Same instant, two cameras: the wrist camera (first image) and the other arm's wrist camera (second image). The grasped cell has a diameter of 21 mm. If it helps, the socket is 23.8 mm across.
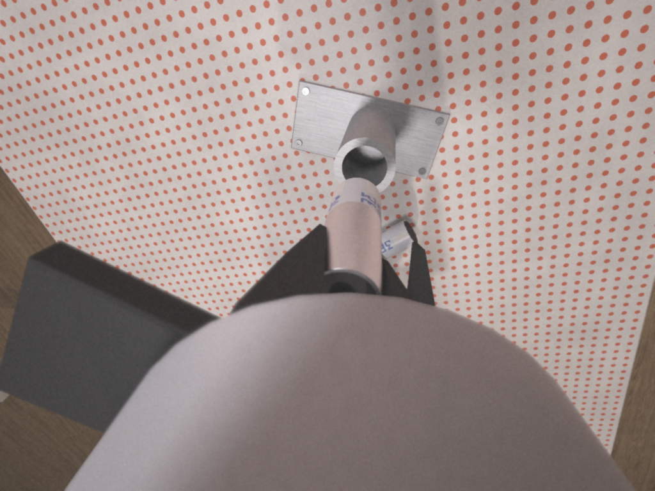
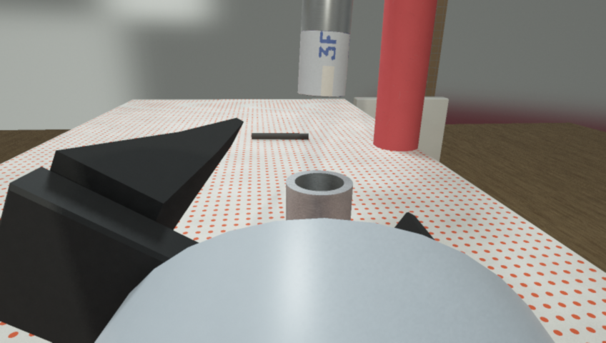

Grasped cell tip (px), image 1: [356, 200]
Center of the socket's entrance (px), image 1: [364, 168]
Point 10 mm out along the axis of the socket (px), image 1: [362, 175]
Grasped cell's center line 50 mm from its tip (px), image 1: [348, 262]
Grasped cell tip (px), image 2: [321, 94]
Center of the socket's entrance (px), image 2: [319, 181]
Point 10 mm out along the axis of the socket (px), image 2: [320, 161]
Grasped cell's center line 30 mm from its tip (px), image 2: [326, 22]
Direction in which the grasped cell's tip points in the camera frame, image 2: [-0.06, 0.96, 0.29]
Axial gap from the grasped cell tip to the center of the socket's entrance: 41 mm
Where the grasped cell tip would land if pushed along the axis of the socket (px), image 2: [318, 180]
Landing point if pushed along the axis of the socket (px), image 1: [363, 166]
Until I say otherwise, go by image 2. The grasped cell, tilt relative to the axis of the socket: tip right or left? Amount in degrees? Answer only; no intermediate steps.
Left, 2°
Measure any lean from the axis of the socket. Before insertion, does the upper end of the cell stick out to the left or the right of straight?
right
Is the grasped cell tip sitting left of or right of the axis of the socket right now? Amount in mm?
0 mm
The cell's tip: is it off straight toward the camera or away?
Toward, by 3°.
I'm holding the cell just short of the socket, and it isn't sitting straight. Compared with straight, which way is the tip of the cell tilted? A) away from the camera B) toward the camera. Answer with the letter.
B
